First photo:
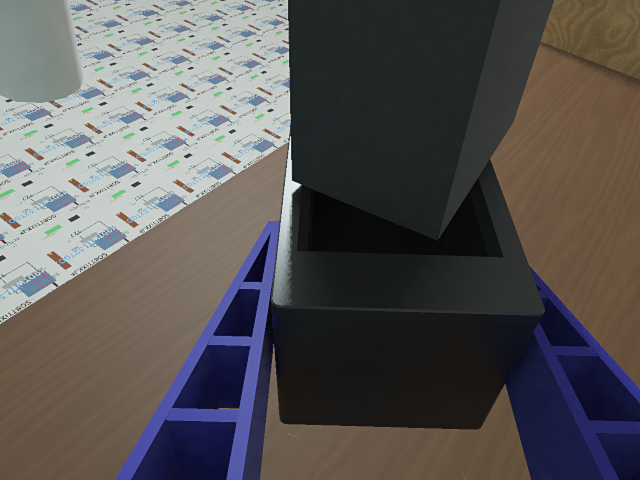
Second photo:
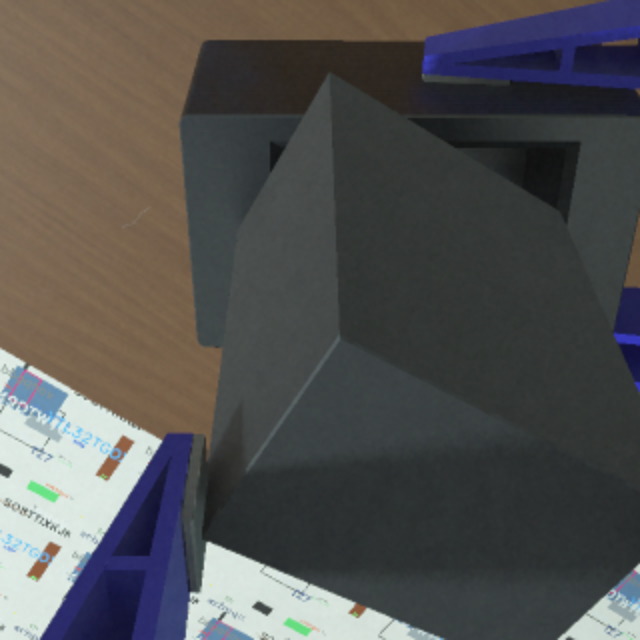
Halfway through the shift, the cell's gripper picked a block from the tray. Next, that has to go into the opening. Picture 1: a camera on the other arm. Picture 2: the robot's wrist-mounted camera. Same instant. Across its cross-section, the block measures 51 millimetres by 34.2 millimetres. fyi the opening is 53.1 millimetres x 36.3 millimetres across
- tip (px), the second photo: [398, 220]
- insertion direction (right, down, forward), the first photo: [-0.02, 0.71, 0.71]
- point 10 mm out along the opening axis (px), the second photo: [422, 266]
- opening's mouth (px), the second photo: [418, 242]
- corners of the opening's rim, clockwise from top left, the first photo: [314, 104], [448, 108], [491, 249], [307, 244]
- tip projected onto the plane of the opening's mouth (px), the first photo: [410, 155]
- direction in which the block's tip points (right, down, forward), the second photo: [-0.01, -0.63, 0.78]

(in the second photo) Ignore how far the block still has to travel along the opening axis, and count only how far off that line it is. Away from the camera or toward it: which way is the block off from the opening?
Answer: toward

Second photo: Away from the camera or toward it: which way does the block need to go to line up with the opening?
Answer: away
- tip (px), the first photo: [411, 150]
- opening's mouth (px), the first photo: [389, 165]

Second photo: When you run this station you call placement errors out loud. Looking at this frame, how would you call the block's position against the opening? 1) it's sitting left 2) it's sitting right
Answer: 1

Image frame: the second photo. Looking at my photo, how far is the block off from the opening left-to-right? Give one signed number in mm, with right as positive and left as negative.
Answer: -3.2 mm

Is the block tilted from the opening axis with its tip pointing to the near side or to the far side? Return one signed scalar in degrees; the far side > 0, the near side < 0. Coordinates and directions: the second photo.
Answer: 0.0
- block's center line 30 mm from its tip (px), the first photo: [433, 23]
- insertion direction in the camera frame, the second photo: [-0.01, -0.63, 0.78]
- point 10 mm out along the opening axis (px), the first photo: [394, 129]

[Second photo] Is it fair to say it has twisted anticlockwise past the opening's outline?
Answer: No

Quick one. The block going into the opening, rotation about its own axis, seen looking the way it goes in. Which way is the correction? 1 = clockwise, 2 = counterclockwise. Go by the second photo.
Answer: 2

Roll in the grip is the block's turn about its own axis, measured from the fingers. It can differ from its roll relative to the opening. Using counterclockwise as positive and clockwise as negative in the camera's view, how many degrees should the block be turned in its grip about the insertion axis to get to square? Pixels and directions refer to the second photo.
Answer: +30.3°

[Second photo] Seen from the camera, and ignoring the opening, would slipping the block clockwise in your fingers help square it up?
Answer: No
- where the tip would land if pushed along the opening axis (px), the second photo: [397, 216]
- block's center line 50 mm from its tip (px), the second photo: [419, 361]
